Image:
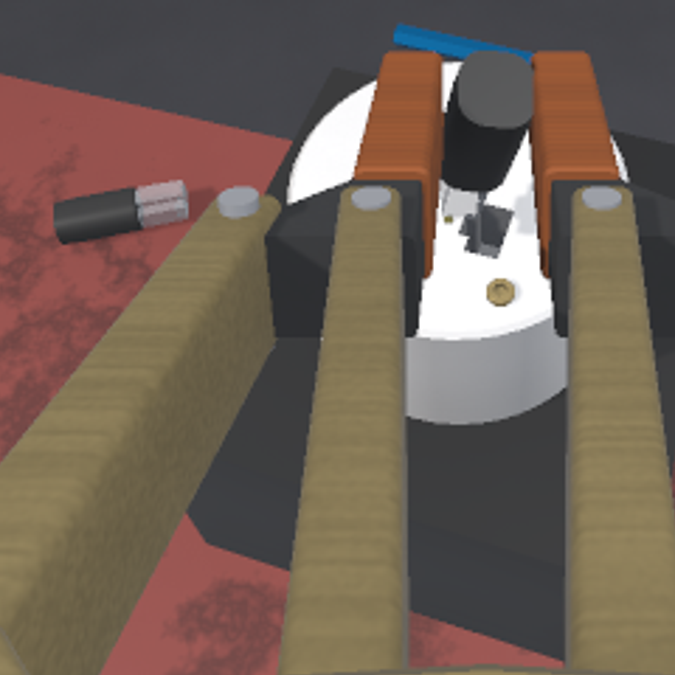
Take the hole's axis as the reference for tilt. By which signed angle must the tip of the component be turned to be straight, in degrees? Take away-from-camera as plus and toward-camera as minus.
-14°
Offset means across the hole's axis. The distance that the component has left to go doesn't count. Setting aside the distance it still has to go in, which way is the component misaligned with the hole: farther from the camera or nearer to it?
Nearer
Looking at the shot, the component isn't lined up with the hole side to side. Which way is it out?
Left
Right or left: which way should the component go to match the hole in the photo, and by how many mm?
Right, 5.5 mm
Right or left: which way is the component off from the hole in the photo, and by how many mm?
Left, 5.5 mm
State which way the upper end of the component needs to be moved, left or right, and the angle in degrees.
Left, 9 degrees
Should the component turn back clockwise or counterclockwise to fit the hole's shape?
clockwise
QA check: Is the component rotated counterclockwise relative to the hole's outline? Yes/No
Yes
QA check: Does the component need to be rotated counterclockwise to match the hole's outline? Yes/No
No
